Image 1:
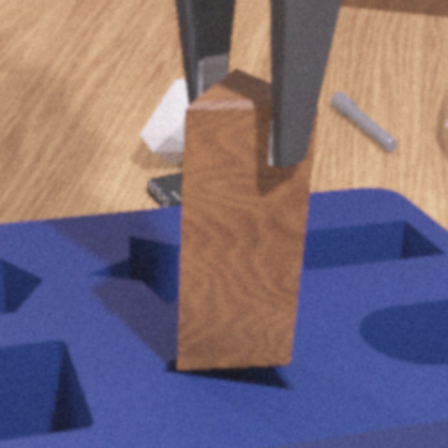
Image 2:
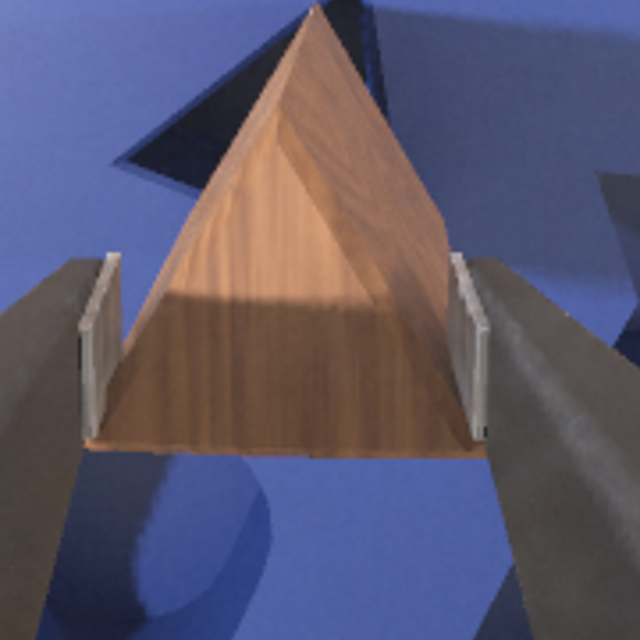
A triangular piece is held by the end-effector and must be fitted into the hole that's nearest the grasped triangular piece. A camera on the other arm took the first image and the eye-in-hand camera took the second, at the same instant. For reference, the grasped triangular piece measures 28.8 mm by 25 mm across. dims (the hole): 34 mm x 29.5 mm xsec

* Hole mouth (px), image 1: (231, 359)
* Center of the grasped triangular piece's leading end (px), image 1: (228, 352)
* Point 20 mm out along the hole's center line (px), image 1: (234, 289)
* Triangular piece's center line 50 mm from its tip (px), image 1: (240, 169)
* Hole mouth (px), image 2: (295, 138)
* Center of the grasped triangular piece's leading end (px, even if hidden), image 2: (316, 146)
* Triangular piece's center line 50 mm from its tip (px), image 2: (292, 273)
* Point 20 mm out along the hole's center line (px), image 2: (297, 182)
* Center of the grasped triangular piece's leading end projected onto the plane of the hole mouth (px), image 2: (315, 145)
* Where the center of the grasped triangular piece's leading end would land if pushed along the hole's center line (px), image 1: (228, 354)

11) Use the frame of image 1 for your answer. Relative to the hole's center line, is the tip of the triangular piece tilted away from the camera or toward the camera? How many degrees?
Away, 3.4°

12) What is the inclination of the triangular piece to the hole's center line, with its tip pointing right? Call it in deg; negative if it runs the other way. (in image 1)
-1.1

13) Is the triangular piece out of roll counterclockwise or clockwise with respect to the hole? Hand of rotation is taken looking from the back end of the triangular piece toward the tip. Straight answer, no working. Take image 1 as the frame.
Counterclockwise

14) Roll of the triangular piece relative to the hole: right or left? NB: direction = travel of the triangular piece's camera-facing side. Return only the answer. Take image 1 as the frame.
Right

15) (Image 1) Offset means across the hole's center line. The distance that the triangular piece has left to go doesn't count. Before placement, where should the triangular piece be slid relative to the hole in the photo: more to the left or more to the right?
It should be slid more to the right.

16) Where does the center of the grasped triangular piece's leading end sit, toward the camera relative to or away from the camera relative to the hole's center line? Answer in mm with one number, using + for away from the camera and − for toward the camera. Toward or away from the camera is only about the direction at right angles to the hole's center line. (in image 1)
+2.2

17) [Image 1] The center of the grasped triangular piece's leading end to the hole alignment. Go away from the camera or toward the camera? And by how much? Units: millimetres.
Toward, 2.2 mm
